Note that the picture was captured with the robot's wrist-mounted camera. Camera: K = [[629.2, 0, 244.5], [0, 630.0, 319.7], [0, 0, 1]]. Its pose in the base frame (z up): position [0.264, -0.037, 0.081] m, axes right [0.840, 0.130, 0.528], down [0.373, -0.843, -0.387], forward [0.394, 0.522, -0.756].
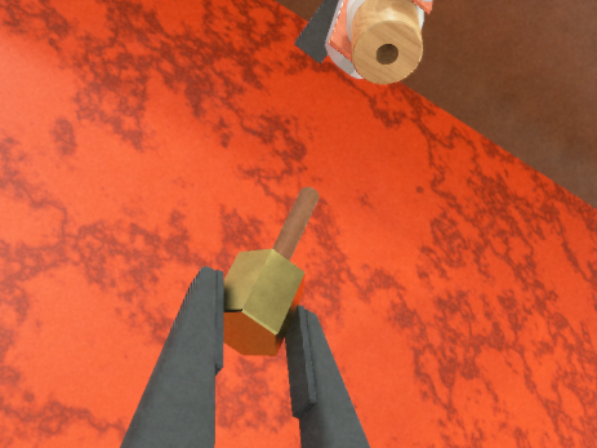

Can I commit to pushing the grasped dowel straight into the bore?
No. Swing the grasped dowel's back end 17 deg right, pivoting on its tip. Shift the grasped dowel 21.4 mm right and 23.9 mm towards the camera. Then push it straight in.
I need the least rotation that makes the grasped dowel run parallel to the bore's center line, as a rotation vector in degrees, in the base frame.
[-11, 1, 13]
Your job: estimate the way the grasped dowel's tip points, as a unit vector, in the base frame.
[0.23, 0.97, 0.11]
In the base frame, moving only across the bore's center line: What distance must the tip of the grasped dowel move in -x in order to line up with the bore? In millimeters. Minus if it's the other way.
-0.6
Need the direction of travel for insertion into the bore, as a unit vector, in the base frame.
[0.00, 1.00, -0.08]
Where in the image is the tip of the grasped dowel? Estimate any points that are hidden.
[310, 193]
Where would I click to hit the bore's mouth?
[387, 54]
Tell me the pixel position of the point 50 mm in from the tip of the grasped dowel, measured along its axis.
[242, 333]
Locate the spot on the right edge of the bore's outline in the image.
[398, 53]
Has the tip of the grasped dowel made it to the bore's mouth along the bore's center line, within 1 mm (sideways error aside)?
no
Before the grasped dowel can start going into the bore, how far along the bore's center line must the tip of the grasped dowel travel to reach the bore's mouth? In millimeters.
26.8 mm
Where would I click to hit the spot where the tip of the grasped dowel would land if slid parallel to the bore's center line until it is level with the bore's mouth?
[312, 132]
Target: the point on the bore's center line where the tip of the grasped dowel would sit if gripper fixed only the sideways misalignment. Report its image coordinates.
[392, 116]
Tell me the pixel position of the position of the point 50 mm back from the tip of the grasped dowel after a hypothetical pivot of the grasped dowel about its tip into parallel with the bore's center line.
[304, 341]
